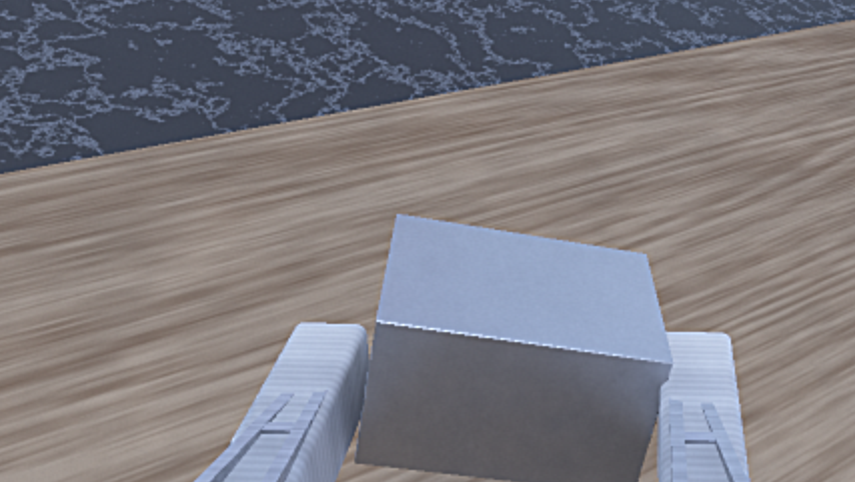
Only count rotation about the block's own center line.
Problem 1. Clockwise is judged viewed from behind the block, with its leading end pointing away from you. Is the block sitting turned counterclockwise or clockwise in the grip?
Clockwise
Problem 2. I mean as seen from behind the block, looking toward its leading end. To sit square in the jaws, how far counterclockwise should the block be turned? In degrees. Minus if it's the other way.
12
